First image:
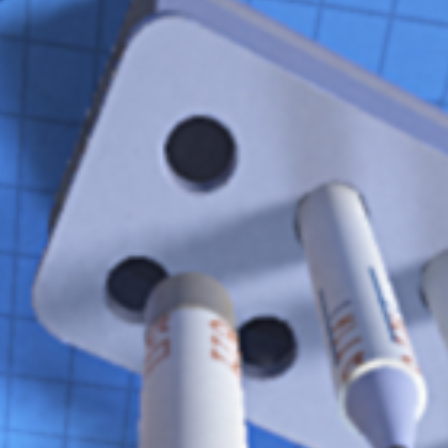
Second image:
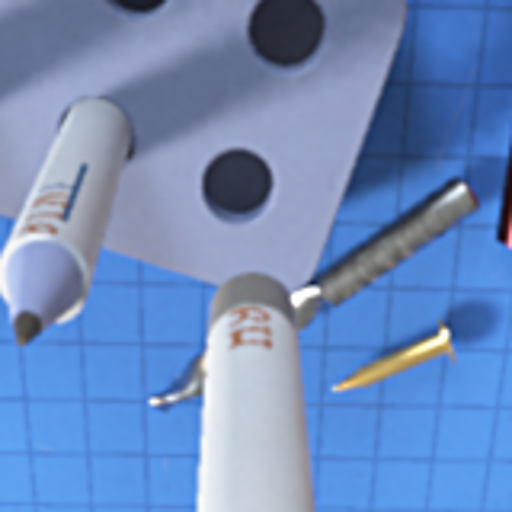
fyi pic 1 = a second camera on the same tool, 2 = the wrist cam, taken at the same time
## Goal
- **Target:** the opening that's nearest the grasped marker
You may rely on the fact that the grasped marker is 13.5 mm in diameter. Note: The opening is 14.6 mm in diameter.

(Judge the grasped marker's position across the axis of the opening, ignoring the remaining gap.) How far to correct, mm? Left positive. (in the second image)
2.2 mm
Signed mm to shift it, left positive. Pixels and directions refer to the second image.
2.2 mm
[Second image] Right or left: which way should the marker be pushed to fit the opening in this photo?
It should be pushed to the left.
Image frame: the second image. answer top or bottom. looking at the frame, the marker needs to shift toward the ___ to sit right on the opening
bottom
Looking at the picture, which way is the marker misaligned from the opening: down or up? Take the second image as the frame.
Up
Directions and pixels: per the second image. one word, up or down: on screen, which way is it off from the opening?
up
